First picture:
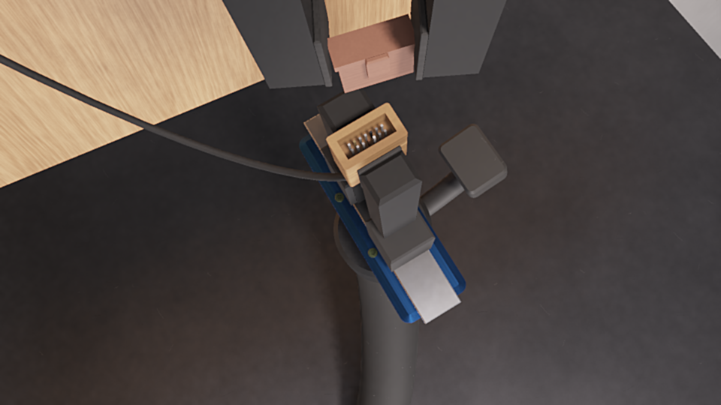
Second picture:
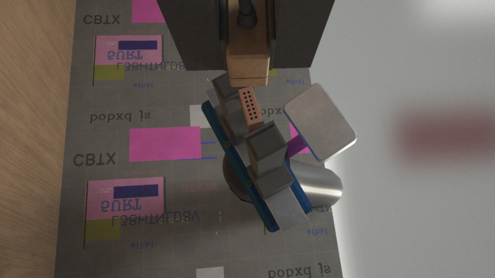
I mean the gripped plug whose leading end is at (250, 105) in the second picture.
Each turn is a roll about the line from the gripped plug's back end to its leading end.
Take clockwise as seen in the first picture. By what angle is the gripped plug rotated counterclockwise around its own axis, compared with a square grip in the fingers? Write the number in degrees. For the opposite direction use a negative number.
12.9

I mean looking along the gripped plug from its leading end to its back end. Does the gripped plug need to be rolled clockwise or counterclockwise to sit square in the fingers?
counterclockwise
